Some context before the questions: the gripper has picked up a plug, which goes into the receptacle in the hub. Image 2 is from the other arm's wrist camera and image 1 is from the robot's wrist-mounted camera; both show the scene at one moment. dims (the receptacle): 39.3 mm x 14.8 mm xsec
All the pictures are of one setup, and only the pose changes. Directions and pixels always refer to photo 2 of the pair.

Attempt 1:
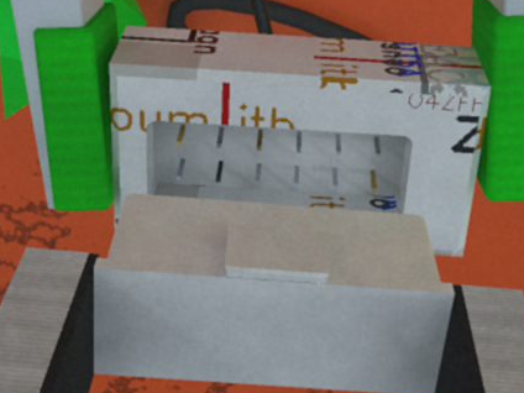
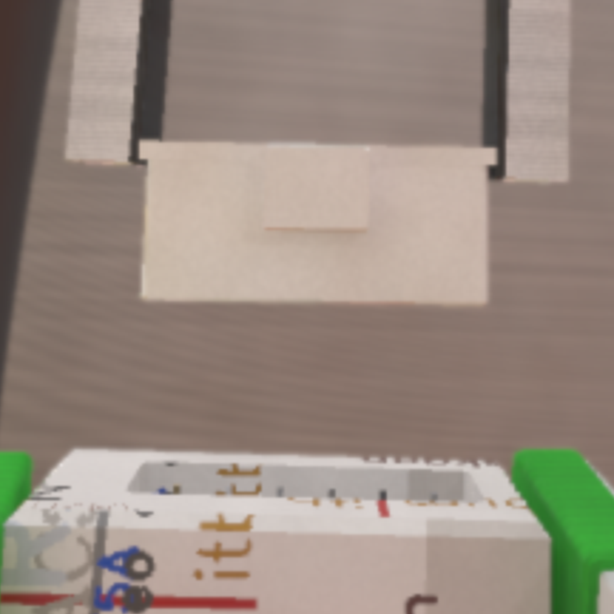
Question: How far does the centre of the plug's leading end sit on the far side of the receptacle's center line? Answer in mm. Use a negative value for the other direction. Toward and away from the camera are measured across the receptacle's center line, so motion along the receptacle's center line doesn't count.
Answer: 0

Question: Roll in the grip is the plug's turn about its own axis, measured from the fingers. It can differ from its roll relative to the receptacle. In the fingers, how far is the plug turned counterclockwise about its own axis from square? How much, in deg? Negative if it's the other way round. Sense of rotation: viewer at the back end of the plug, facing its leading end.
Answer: 0

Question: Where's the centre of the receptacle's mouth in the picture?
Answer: [307, 481]

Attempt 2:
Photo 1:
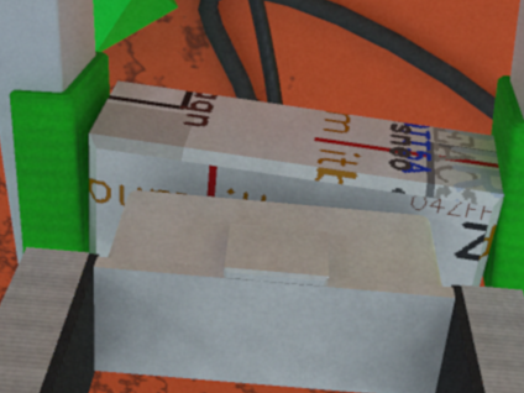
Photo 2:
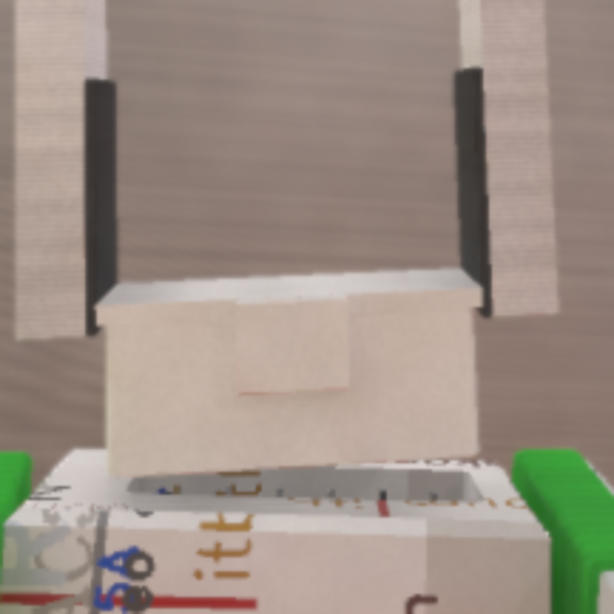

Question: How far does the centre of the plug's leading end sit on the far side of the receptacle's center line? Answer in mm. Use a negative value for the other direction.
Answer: -6

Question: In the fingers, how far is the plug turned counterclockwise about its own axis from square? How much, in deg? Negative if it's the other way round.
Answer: 0

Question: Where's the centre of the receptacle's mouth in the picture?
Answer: [307, 481]

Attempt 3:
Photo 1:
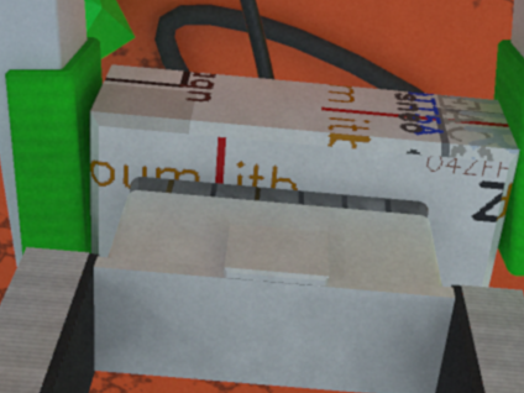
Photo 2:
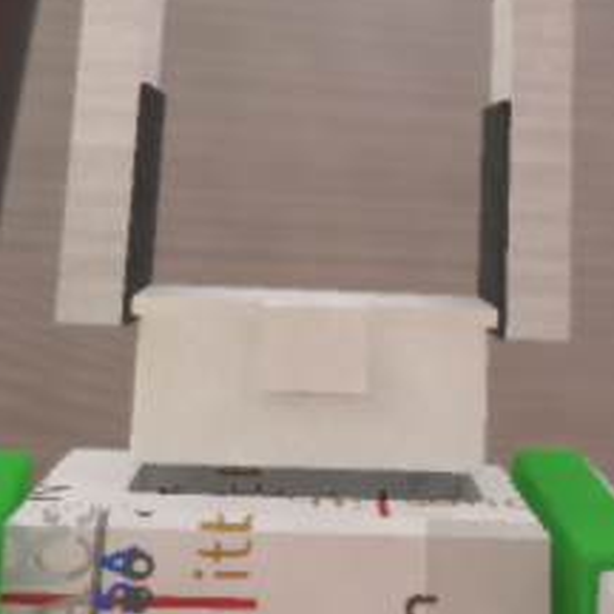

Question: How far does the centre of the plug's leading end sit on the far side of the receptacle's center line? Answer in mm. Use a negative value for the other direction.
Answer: 0

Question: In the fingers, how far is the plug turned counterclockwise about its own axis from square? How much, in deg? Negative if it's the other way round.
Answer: 0

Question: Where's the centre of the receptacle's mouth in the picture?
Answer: [307, 481]

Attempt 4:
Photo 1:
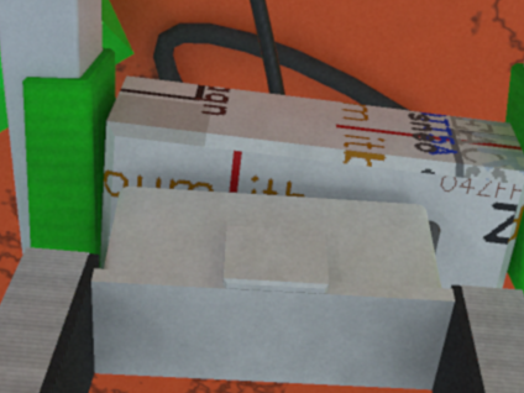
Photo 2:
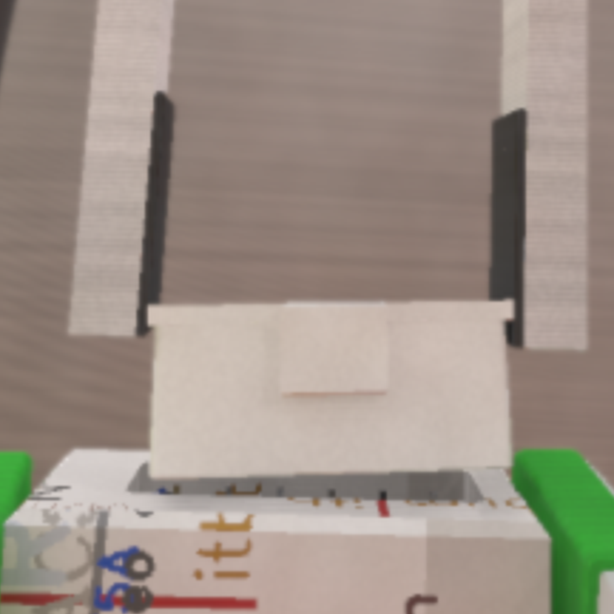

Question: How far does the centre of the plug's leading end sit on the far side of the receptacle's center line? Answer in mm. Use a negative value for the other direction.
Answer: -3

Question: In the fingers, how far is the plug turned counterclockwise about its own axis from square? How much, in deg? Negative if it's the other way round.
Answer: 0

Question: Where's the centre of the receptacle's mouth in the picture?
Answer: [307, 481]

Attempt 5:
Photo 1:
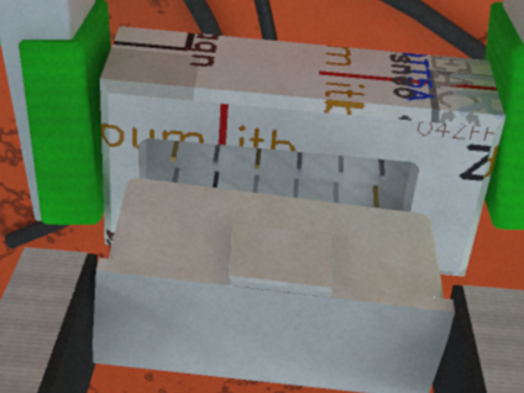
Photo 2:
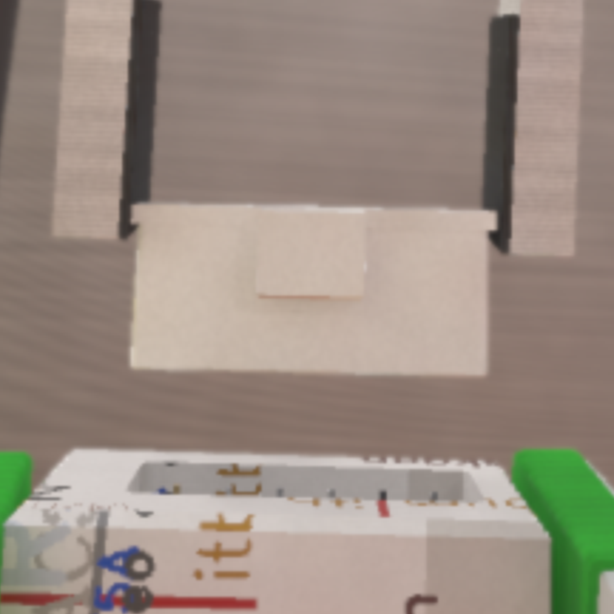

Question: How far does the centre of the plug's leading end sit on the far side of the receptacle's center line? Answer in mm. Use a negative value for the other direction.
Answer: -3

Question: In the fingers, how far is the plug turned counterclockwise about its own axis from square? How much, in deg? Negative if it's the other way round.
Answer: -4

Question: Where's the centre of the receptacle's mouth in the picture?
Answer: [307, 481]
